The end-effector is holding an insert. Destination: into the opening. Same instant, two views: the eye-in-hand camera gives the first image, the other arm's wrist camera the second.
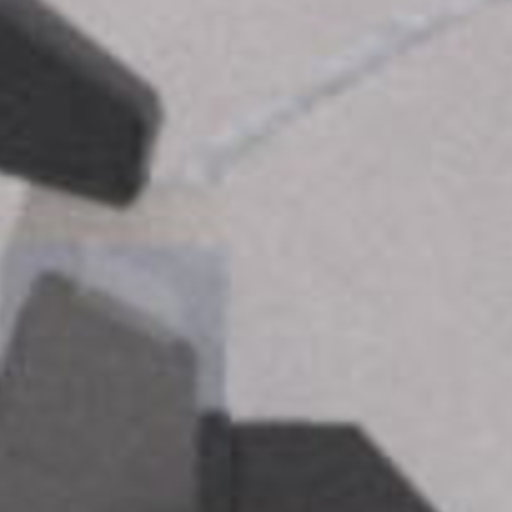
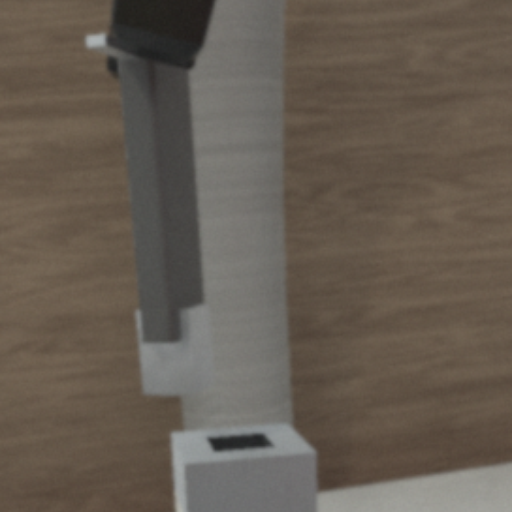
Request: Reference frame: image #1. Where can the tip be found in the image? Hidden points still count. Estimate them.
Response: [111, 309]
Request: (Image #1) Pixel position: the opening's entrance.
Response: [110, 382]
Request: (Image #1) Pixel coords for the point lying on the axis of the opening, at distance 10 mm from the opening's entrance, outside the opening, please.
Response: [101, 438]
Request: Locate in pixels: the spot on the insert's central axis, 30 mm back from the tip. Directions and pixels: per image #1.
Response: [82, 492]
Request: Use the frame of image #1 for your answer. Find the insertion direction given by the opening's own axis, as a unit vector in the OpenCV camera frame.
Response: [0.04, -0.17, 0.98]
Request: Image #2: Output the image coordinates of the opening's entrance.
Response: [239, 442]
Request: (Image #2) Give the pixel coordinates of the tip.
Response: [179, 390]
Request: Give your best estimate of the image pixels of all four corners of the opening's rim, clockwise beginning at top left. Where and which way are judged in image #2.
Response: [205, 437], [263, 432], [275, 446], [214, 452]
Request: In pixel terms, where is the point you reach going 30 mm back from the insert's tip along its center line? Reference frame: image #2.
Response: [155, 78]
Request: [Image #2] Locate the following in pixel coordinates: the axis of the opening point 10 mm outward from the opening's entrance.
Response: [235, 347]
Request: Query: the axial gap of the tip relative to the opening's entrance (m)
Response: 0.006 m
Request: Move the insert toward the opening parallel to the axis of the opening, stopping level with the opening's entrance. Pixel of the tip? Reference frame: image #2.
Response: [183, 446]
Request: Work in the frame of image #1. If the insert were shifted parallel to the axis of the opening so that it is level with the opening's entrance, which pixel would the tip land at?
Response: [116, 281]
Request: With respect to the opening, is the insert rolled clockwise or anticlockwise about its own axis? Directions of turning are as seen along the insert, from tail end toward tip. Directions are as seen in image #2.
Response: clockwise
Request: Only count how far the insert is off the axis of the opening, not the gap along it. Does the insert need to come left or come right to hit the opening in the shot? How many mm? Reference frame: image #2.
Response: Right, 6 mm
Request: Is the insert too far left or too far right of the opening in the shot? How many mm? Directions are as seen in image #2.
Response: Left, 6 mm
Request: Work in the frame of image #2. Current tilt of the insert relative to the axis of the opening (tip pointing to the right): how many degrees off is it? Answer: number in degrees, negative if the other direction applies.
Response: +1
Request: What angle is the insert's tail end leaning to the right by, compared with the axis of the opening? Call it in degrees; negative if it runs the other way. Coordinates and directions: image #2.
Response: -1
